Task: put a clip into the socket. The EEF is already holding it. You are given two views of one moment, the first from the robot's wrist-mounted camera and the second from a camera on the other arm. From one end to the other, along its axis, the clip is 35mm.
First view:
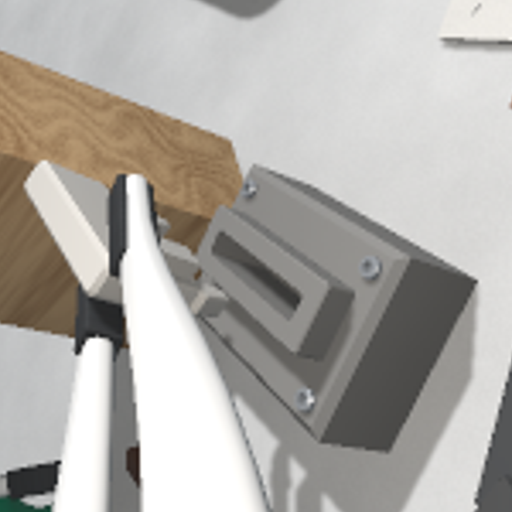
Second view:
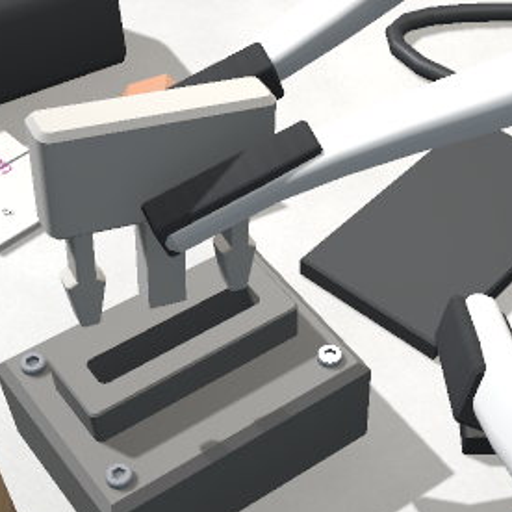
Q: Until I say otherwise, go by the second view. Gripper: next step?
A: Swing the clip's back end 5.5 degrees to the left and 8.7 degrees toward the viewer, pivoting on its leading end. Twist it 9.9 degrees anticlockwise, as seen from its back end. Shift the clip 1 mm to the right and 4 mm away from the viewer. Then push it straight in.
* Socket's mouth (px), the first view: [252, 271]
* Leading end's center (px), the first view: [188, 265]
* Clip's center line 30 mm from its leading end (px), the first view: [81, 228]
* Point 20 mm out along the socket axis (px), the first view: [178, 250]
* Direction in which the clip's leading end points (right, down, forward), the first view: [0.72, 0.33, 0.61]
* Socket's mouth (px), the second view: [175, 331]
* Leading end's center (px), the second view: [162, 297]
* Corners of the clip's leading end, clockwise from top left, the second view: [71, 309], [236, 270], [248, 287], [82, 327]
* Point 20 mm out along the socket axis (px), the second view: [163, 250]
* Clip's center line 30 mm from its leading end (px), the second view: [156, 134]
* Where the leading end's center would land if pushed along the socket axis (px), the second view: [170, 351]
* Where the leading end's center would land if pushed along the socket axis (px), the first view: [238, 279]
